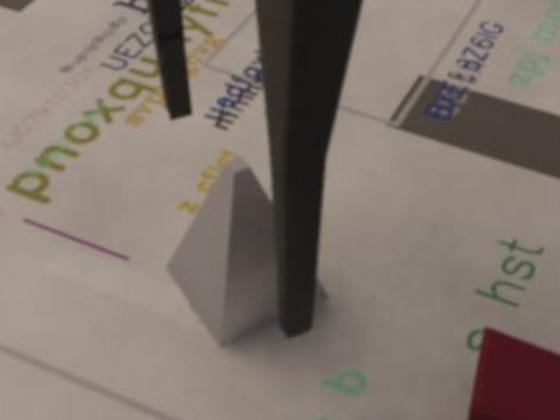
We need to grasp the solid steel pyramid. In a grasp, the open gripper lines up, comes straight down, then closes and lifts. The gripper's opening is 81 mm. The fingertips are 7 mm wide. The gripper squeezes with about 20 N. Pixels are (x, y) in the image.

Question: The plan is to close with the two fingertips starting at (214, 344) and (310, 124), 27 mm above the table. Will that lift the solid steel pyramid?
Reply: No.
